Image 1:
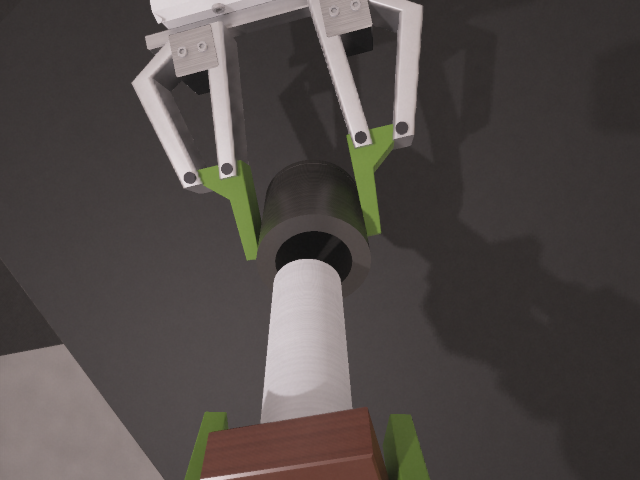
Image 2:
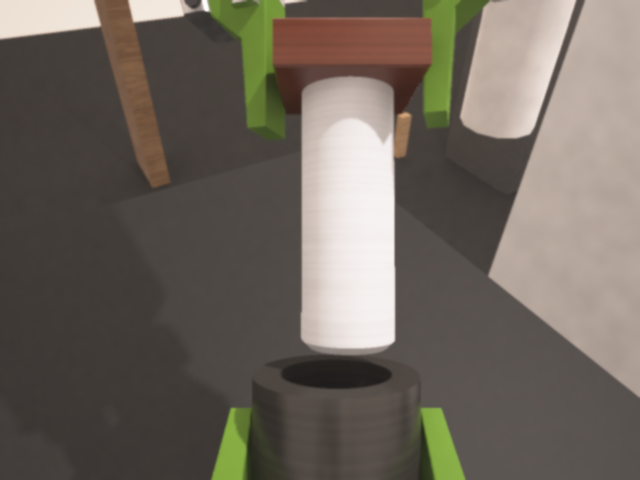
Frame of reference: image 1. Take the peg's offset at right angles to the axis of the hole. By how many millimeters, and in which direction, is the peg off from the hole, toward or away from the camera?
4 mm away from the camera
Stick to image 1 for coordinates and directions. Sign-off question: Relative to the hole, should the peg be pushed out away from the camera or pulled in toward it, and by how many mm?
In toward the camera, 4 mm
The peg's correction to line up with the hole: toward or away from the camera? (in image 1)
Toward
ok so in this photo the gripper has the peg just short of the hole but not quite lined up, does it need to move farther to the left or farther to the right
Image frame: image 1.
farther to the right
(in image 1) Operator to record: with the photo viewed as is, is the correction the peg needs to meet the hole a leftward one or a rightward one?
Rightward
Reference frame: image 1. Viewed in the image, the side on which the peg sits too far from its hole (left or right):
Left
